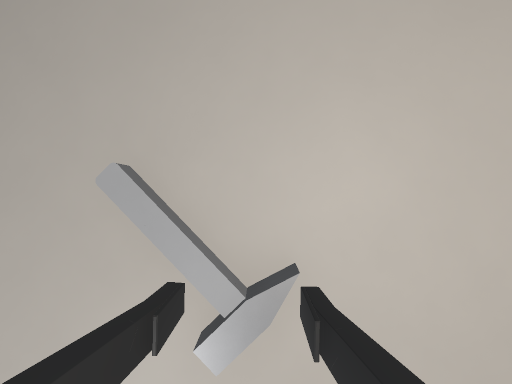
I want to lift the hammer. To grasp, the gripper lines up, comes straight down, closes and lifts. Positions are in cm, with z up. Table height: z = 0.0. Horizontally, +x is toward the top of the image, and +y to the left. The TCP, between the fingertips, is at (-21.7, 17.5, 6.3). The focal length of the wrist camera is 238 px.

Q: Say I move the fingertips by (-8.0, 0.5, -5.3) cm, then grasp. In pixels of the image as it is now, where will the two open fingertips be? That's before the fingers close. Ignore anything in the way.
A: (199, 364) and (284, 368)

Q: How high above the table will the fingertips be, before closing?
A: 1.0 cm

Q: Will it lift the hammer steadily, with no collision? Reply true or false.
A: false
